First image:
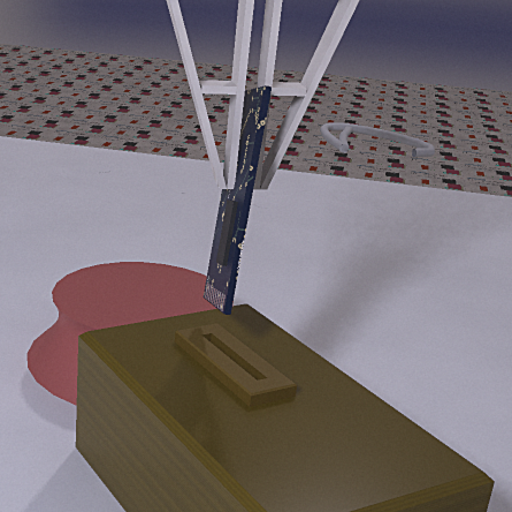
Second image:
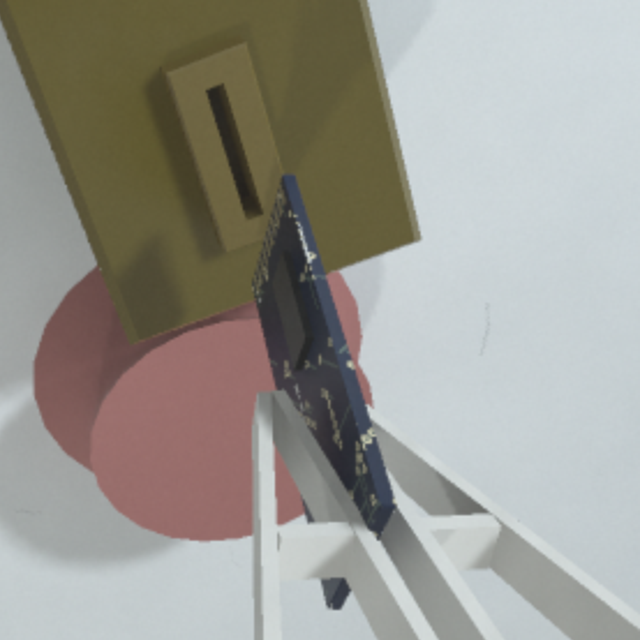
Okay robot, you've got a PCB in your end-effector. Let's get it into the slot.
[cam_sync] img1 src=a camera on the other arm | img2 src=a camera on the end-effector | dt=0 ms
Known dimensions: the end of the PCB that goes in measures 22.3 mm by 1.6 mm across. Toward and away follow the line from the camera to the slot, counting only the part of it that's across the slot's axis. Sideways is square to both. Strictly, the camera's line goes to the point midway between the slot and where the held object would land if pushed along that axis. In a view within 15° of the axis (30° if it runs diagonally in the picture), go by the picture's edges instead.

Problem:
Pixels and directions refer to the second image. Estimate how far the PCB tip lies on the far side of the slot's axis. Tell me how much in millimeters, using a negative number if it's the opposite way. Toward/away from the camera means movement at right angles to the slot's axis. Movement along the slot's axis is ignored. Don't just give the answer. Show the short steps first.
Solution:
The second image: tip at [271, 231], slot at [235, 154]
The first image: tip at [216, 306], slot at [233, 355]
Let g be the gap along the axis, d the offset away from the second image's camera, and s the offset to the right in the second image
s ≈ -2.5 mm
In the second image it looks 11.7 mm out along the axis: 0.55 g + 0.84 d + 0.01 s = 11.7
In the first image it looks 10.8 mm out along the axis: 0.89 g + 0.28 d - 0.36 s = 10.8
Solving: g = 8.5 mm, d = 8.4 mm
=> 8.4
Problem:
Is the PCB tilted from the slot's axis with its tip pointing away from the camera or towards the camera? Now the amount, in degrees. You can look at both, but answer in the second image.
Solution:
Towards, 7°
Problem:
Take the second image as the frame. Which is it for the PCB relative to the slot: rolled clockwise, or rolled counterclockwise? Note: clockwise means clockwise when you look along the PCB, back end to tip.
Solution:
Clockwise
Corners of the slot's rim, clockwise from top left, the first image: [201, 335], [211, 333], [267, 378], [257, 380]
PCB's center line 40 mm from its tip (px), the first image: [247, 129]
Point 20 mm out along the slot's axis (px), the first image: [242, 273]
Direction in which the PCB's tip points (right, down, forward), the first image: [-0.16, 0.97, 0.18]
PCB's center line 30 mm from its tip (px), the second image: [319, 410]
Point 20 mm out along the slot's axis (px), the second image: [288, 222]
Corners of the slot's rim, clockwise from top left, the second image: [205, 90], [223, 82], [263, 214], [246, 220]
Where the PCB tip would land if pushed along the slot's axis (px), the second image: [250, 202]
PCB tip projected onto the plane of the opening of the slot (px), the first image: [212, 339]
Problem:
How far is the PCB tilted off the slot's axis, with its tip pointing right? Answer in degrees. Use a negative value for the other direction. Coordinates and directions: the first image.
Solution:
-4
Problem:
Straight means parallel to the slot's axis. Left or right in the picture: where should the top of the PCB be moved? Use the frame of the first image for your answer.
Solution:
Left
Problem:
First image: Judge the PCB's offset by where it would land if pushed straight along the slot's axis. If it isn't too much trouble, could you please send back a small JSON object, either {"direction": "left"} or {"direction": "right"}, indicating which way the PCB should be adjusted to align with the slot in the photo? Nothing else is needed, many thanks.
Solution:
{"direction": "right"}
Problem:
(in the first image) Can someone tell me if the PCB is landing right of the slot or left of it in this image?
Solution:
It's landing left of it.
